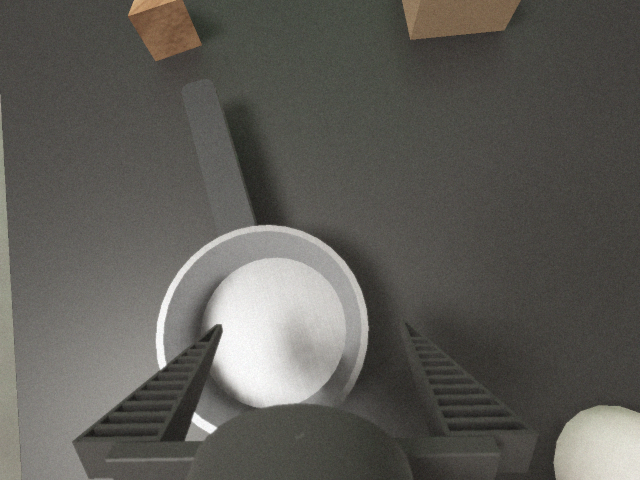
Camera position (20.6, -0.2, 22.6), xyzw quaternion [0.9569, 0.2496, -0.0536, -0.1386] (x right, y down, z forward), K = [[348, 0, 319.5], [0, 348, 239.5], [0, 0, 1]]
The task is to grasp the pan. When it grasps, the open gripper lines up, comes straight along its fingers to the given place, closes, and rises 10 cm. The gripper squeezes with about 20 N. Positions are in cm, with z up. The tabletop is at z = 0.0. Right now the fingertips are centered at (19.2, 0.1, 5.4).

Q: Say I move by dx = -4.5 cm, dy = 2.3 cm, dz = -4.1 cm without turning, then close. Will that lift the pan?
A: No.

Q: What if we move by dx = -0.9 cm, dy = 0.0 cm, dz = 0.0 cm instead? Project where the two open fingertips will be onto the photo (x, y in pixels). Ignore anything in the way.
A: (207, 318) and (382, 313)
